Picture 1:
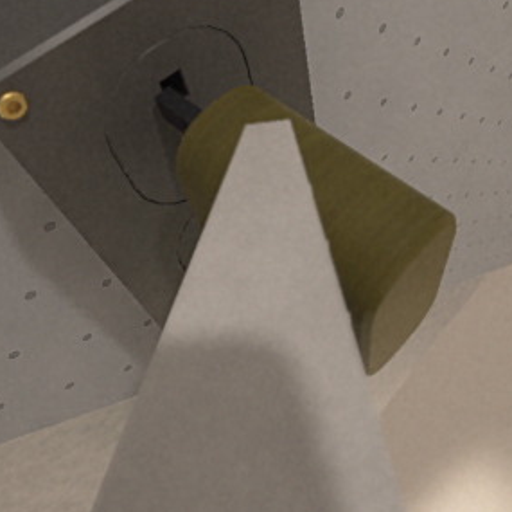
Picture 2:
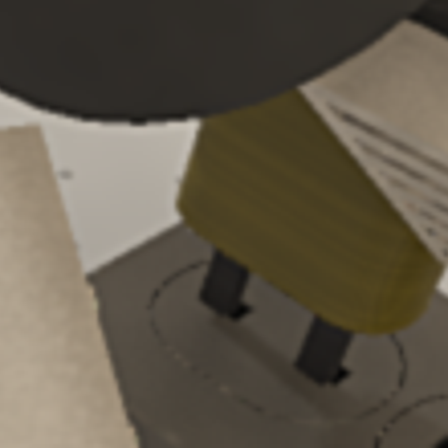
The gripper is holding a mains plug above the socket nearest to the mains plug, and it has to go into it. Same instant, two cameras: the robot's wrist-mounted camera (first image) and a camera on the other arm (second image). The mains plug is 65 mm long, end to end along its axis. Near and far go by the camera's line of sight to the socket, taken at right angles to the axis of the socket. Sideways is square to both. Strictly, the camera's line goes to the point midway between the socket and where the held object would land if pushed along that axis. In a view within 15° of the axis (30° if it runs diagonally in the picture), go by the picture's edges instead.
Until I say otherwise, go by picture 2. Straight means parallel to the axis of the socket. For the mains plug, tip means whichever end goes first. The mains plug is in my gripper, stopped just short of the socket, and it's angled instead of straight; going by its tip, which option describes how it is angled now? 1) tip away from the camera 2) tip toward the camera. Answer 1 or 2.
2
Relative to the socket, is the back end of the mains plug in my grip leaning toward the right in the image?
Yes
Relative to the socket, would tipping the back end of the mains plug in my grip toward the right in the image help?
No
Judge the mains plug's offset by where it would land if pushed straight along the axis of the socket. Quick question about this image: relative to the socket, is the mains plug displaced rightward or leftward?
It's displaced leftward.
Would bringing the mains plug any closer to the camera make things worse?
Yes
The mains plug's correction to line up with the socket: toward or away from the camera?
Away
